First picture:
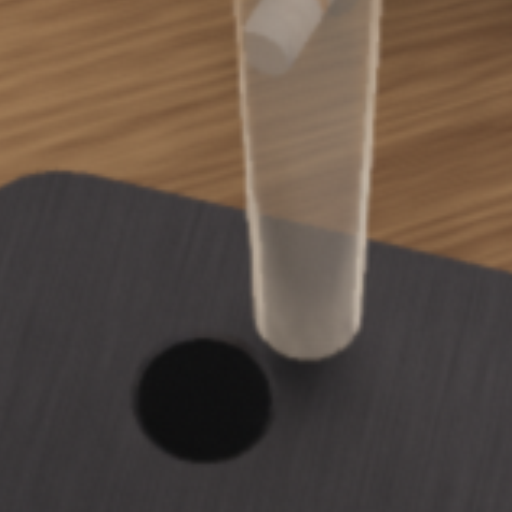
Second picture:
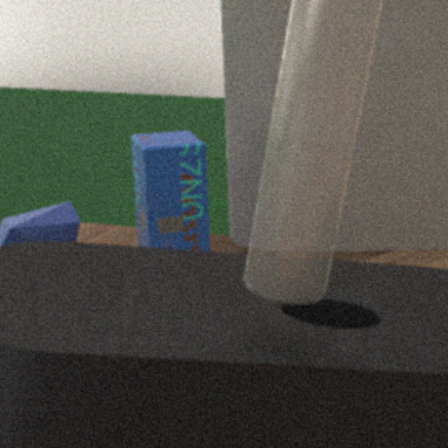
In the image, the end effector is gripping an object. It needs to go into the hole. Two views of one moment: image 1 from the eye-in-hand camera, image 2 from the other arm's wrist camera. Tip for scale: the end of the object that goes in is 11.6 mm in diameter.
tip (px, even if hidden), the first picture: (307, 315)
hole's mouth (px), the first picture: (204, 396)
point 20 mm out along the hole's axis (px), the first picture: (207, 314)
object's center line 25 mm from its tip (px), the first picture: (307, 195)
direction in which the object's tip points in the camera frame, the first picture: [0.00, 0.33, 0.94]
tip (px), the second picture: (283, 291)
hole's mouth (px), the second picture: (332, 310)
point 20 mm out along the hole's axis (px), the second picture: (348, 181)
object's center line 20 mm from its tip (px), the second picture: (309, 153)
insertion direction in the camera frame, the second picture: [-0.11, 0.94, 0.32]
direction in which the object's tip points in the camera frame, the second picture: [-0.18, 0.94, 0.30]
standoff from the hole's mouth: 5.6 mm
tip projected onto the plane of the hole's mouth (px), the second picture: (279, 328)
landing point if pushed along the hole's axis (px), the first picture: (304, 337)

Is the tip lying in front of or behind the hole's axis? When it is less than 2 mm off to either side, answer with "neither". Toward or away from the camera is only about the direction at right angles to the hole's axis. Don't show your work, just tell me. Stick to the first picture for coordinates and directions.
behind

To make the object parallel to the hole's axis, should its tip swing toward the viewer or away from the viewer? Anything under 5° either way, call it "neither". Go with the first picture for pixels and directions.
neither

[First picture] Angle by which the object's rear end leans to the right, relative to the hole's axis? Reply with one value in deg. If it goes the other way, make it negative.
-4

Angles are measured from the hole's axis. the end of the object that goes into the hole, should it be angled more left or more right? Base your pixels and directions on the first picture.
left

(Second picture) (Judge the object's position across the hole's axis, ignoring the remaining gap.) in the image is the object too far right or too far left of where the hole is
too far left

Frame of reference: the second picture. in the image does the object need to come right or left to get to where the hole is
right
